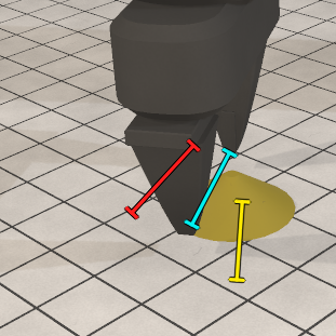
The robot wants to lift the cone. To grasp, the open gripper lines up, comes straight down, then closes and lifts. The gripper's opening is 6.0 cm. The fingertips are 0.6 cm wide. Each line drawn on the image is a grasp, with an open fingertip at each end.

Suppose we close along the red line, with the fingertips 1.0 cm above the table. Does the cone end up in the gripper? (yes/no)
no
